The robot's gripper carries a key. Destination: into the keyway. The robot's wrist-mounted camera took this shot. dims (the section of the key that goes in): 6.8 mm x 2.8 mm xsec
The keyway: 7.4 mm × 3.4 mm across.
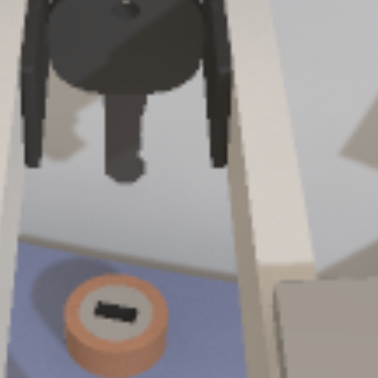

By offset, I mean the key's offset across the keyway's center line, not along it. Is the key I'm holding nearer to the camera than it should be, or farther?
It's farther than it should be.
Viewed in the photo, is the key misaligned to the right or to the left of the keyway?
Right
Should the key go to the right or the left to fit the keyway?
It should go to the left.
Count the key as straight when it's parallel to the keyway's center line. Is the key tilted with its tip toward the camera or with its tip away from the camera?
It's tilted 7.0° with its tip away from the camera.
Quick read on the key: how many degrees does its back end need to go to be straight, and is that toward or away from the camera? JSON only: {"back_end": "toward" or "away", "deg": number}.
{"back_end": "away", "deg": 7.0}
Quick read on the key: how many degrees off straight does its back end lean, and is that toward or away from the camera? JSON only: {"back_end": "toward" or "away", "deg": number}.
{"back_end": "toward", "deg": 7.0}
